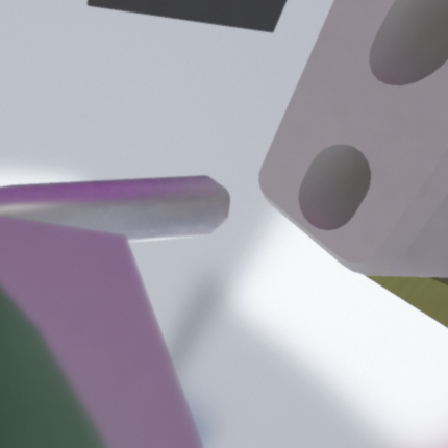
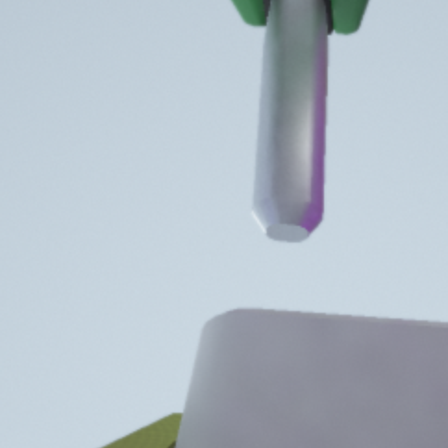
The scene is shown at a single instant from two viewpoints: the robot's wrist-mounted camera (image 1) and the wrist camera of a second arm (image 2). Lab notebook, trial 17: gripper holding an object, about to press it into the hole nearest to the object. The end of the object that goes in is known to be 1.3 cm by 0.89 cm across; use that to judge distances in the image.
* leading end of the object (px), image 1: (221, 204)
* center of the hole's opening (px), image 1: (330, 187)
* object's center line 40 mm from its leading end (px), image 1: (32, 217)
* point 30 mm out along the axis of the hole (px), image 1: (206, 177)
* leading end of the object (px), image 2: (286, 233)
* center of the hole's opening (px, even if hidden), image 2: (297, 360)
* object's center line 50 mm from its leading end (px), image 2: (297, 21)
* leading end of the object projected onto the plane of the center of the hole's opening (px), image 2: (264, 355)
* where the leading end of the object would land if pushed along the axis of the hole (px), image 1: (322, 211)
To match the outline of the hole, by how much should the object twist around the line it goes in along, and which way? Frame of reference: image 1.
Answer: Clockwise, 13.8°.
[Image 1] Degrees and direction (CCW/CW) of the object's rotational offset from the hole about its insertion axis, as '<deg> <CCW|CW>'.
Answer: 13.8 CCW
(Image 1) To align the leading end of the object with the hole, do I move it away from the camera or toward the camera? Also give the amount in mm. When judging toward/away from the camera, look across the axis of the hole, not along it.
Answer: toward, 1.6 mm
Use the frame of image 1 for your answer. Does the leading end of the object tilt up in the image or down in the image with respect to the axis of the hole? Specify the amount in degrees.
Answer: up, 6.8°
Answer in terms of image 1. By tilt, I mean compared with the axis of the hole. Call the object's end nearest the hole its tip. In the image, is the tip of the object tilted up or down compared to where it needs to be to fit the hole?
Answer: up
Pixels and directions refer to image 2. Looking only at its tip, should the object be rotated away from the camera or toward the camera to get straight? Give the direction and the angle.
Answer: Toward the camera, 2.4°
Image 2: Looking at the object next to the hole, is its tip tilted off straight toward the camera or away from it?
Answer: Its tip is tilted off away from the camera.
